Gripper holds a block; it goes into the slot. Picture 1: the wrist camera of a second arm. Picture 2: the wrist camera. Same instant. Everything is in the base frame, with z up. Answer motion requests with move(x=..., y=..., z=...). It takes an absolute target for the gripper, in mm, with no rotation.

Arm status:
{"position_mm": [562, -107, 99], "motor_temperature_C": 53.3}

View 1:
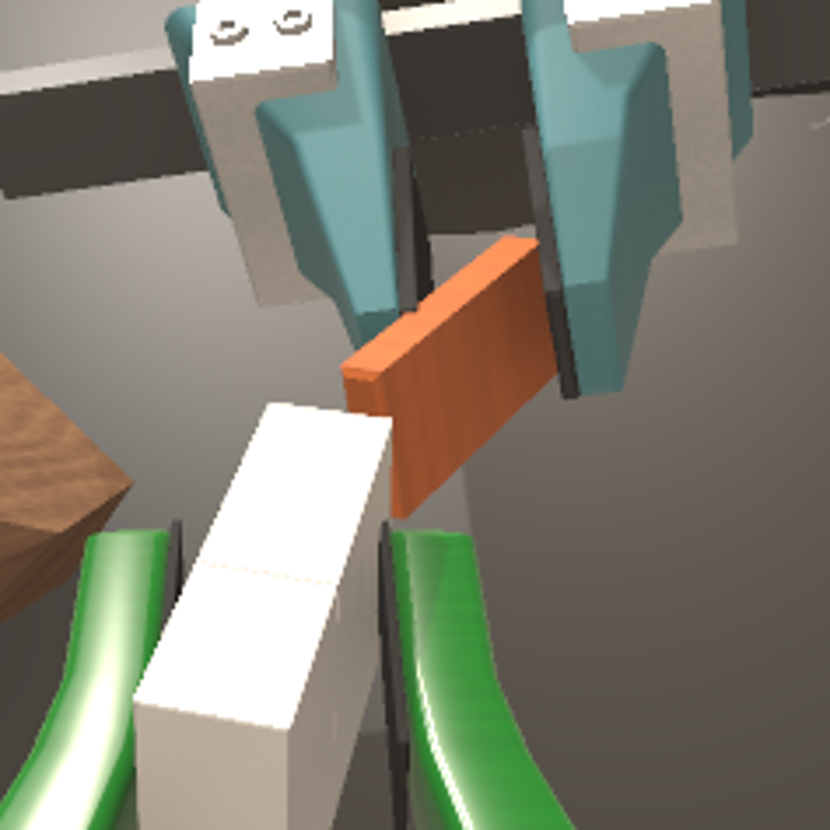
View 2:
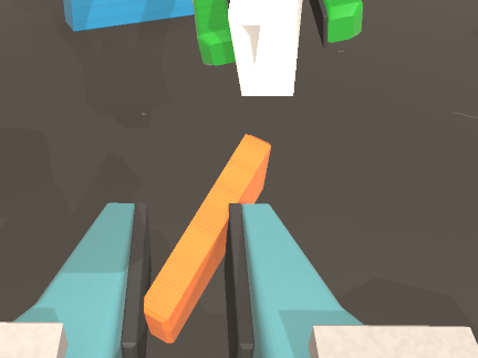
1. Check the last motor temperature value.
53.3 C
